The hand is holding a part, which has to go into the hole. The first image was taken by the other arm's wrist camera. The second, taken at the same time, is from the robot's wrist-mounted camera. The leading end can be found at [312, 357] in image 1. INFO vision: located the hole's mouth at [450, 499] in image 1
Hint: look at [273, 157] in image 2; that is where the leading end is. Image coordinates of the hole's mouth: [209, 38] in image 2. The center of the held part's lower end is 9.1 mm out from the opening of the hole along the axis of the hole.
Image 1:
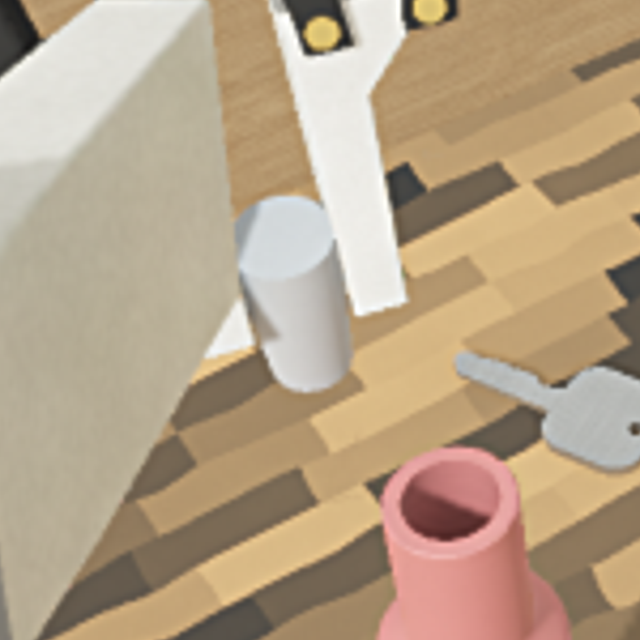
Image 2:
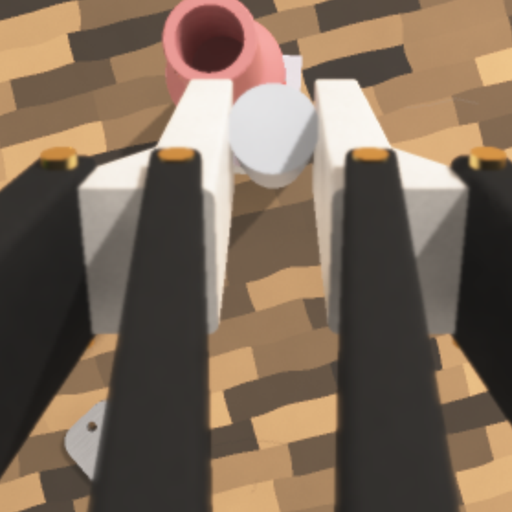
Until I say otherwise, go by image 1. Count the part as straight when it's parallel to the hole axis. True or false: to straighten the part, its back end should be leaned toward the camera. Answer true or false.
false

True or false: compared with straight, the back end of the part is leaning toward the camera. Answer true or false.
true

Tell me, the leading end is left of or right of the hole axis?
Left

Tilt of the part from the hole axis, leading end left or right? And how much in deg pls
1 degree right

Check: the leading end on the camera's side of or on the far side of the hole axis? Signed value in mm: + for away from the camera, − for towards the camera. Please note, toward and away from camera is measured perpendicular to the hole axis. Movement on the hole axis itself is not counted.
25.2
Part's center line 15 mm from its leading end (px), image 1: [297, 299]
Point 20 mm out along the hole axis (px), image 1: [436, 416]
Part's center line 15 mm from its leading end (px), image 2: [273, 144]
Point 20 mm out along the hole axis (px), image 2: [198, 14]
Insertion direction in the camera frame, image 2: [0.03, 0.10, 0.99]
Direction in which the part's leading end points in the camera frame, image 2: [0.00, 0.18, 0.98]
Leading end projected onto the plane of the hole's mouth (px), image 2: [274, 160]
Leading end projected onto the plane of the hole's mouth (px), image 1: [320, 395]

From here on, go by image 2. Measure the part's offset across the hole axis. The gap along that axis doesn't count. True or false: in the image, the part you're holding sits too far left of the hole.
False
